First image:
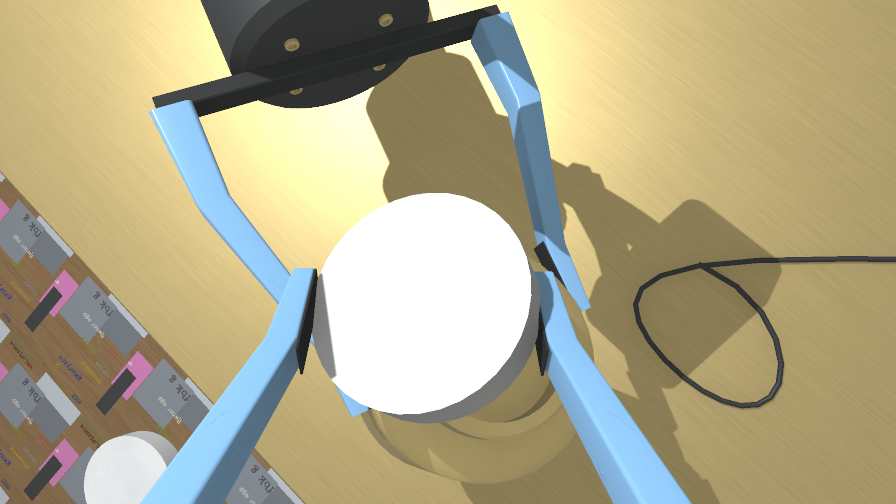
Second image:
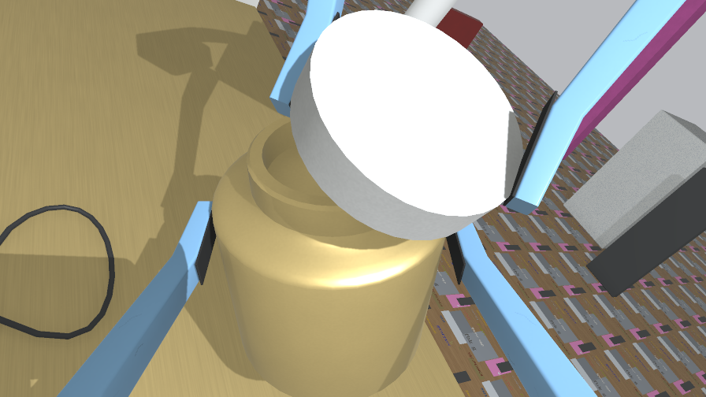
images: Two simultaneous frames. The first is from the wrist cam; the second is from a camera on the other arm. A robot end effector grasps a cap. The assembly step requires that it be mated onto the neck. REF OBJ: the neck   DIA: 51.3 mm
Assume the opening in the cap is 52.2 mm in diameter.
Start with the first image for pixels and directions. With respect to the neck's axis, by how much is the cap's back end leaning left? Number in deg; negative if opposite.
+28
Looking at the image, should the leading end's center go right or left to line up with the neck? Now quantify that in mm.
21.0 mm right
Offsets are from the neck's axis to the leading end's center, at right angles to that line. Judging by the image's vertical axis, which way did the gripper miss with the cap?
Up
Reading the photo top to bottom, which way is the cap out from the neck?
Toward the top
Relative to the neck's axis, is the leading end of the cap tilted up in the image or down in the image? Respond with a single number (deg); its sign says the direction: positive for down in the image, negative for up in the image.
+7
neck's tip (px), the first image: (496, 348)
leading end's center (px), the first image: (433, 313)
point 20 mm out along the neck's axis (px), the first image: (516, 337)
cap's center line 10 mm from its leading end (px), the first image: (420, 300)
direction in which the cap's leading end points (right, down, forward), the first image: [0.30, 0.38, 0.87]
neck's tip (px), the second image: (332, 150)
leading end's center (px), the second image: (396, 137)
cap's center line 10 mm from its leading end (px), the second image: (417, 114)
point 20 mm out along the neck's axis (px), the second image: (333, 90)
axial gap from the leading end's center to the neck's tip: 15.1 mm
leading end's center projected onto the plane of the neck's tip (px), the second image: (391, 182)
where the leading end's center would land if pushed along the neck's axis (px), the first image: (425, 324)
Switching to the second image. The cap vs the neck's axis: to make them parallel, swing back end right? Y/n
no
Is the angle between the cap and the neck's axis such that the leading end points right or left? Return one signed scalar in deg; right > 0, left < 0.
-24
